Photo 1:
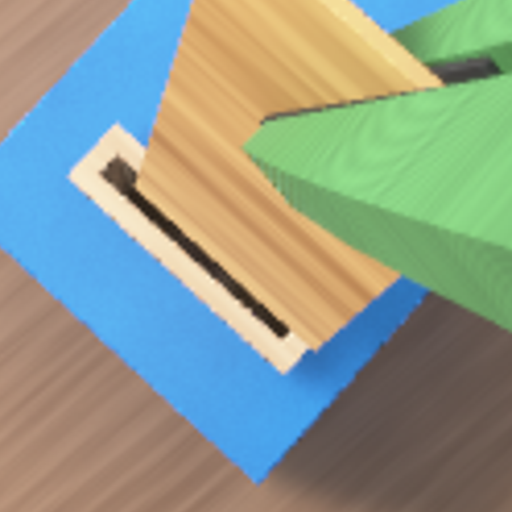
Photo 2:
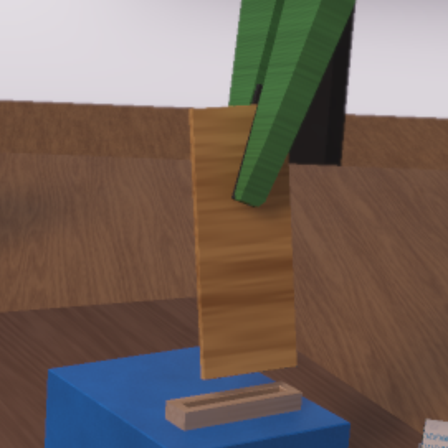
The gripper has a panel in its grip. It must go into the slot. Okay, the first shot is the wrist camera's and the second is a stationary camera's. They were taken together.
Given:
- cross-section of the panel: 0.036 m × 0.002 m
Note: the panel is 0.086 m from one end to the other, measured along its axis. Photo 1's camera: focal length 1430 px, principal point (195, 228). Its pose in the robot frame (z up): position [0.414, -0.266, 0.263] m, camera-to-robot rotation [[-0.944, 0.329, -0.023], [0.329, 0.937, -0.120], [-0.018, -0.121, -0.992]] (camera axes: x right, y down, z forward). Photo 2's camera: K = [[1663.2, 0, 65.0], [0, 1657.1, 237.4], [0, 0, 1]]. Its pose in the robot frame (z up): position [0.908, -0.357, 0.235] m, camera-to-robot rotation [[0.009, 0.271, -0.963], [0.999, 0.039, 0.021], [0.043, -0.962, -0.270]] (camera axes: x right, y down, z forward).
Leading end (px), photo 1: (228, 264)
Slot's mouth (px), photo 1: (199, 247)
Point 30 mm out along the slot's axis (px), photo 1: (196, 222)
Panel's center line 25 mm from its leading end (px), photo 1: (257, 217)
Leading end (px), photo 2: (249, 372)
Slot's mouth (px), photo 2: (235, 396)
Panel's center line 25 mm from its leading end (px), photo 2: (246, 295)
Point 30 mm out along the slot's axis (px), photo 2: (241, 307)
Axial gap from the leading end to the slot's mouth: 7.1 mm
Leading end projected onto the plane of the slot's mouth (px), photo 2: (248, 393)
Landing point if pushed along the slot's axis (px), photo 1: (228, 268)
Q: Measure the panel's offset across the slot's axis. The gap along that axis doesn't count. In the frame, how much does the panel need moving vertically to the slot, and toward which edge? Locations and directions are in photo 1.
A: 3.3 mm, toward the top edge
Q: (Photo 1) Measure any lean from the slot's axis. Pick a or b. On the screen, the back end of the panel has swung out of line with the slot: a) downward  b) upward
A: b
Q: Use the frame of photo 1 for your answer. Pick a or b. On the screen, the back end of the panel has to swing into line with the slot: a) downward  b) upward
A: a
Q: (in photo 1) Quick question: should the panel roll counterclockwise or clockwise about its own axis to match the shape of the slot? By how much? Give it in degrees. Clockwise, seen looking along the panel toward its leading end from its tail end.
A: 0°
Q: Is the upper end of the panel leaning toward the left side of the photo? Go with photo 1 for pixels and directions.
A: No
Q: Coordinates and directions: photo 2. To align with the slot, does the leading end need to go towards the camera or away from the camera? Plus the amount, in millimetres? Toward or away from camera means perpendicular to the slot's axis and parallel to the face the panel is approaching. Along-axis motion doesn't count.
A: 3.6 mm towards
